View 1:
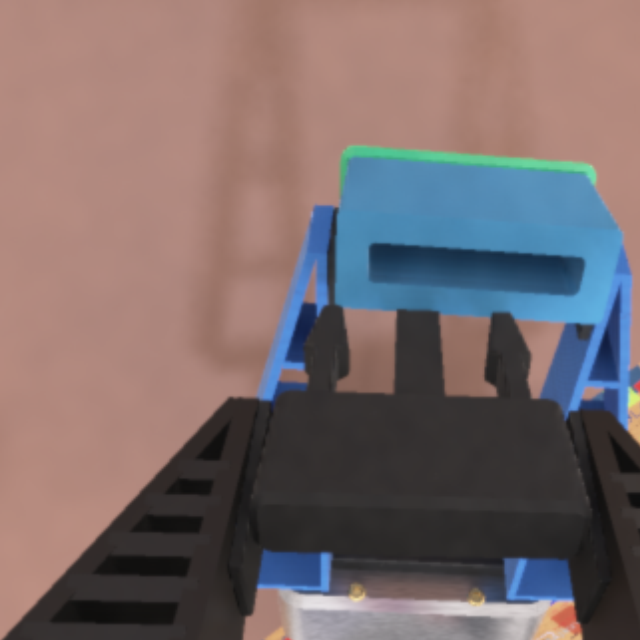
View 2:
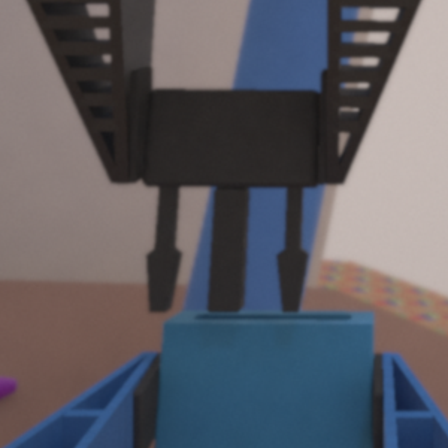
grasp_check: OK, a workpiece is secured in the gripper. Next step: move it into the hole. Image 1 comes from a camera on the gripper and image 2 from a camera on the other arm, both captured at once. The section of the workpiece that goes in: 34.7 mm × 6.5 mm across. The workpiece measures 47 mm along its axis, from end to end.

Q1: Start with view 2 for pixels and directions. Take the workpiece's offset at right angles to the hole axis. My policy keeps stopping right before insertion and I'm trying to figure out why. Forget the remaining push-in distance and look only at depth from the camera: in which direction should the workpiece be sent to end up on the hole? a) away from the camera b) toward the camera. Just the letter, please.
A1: a
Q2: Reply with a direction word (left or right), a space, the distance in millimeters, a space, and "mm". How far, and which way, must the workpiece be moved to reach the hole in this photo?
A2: right 10.3 mm
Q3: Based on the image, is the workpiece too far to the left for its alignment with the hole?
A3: Yes
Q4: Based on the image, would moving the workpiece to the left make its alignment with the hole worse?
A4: Yes
